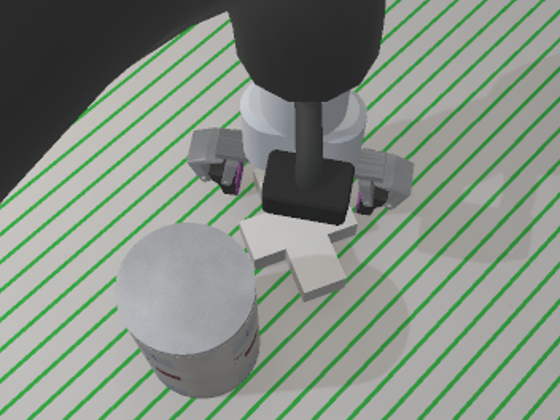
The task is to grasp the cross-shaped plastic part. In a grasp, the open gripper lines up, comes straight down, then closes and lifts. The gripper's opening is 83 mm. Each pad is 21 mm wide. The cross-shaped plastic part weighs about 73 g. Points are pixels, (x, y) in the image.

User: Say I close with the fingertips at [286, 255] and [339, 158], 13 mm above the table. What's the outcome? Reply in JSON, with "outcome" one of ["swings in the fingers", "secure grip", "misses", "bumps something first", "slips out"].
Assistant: {"outcome": "bumps something first"}
